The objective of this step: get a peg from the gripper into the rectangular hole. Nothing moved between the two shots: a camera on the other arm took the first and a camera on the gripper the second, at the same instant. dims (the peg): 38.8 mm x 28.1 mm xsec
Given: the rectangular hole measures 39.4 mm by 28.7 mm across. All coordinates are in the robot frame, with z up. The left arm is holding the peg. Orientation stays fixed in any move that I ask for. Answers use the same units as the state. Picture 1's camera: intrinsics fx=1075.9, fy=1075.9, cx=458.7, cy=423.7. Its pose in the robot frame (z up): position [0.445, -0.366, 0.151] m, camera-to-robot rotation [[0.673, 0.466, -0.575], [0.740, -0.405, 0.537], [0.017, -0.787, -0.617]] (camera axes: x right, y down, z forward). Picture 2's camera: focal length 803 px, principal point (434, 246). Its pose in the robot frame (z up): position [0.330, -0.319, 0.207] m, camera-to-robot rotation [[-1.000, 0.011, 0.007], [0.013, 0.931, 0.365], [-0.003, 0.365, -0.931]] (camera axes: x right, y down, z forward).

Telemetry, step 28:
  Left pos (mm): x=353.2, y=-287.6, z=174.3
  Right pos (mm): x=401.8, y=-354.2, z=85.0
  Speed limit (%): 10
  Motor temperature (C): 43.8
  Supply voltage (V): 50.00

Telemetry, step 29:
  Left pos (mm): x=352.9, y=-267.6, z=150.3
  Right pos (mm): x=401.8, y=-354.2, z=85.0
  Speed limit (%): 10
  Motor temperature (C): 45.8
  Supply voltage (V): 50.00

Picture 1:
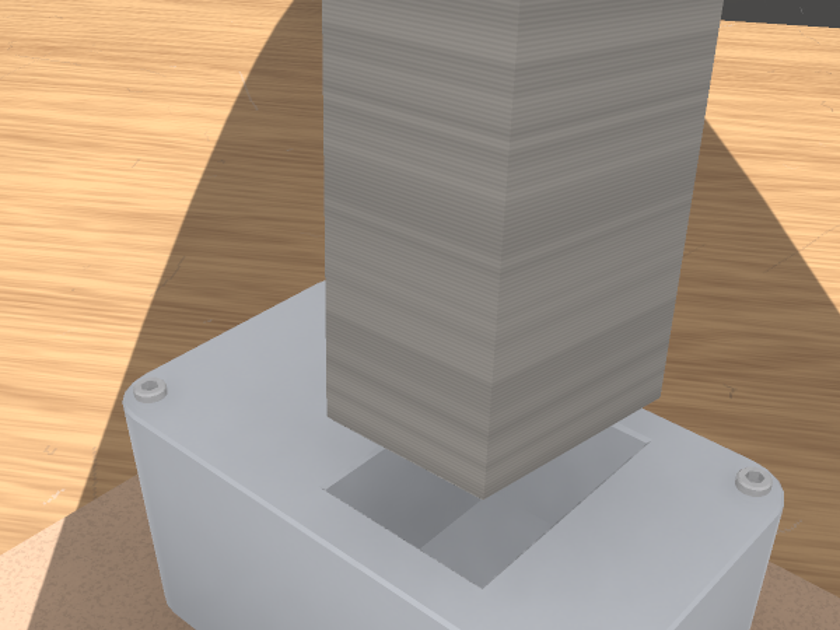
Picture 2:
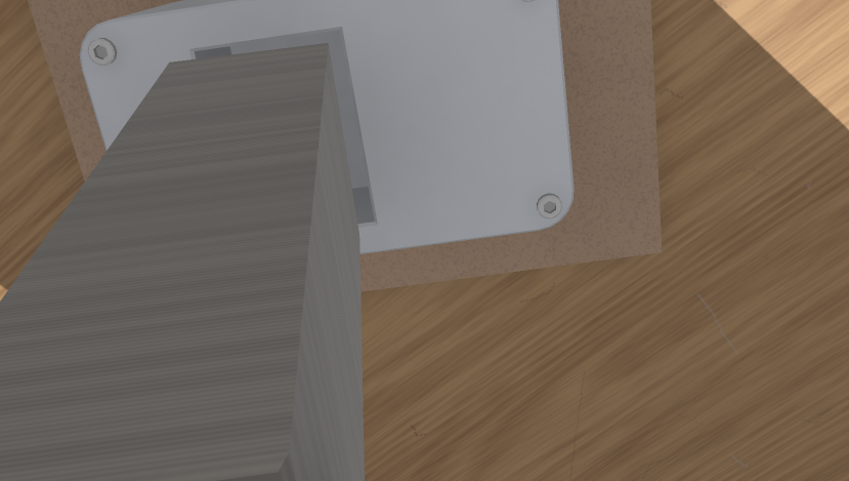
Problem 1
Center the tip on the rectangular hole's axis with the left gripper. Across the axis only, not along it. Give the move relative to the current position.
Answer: x=-1.3, y=0.3, z=0.0
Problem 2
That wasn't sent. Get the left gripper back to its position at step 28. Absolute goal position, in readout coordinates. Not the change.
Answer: x=353.2, y=-287.6, z=174.3
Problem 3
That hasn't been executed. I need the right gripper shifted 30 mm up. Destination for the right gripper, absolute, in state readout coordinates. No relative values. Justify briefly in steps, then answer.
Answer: Now at x=401.8, y=-354.2, z=85.0
Move by x=0.0, y=0.0, z=30.0
x: 401.8 + 0.0 = 401.8
y: -354.2 + 0.0 = -354.2
z: 85.0 + 30.0 = 115.0
Answer: x=401.8, y=-354.2, z=115.0
